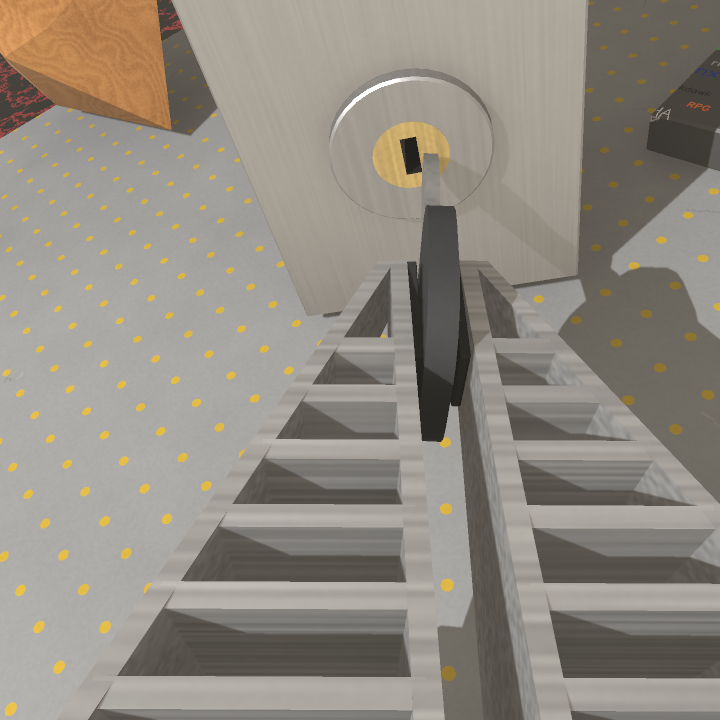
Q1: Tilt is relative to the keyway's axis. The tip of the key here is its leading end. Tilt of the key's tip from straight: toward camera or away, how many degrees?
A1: Away, 3.8°

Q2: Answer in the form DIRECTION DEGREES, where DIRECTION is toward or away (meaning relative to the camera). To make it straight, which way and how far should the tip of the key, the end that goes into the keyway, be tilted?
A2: toward 3.8

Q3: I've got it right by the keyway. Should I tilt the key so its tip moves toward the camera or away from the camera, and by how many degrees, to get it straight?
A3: Tip toward the camera, 3.8°

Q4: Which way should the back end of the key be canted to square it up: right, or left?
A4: It should be canted right.

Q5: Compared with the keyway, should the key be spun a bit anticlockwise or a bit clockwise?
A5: anticlockwise

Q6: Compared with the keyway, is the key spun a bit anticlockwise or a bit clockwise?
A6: clockwise

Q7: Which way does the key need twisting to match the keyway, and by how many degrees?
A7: Counterclockwise, 12.9°

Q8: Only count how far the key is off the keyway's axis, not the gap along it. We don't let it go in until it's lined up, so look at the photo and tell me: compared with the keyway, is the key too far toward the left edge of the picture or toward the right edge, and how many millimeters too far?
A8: Toward the right edge, 3.0 mm

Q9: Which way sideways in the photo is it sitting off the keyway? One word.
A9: right

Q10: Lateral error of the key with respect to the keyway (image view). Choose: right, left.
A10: Right
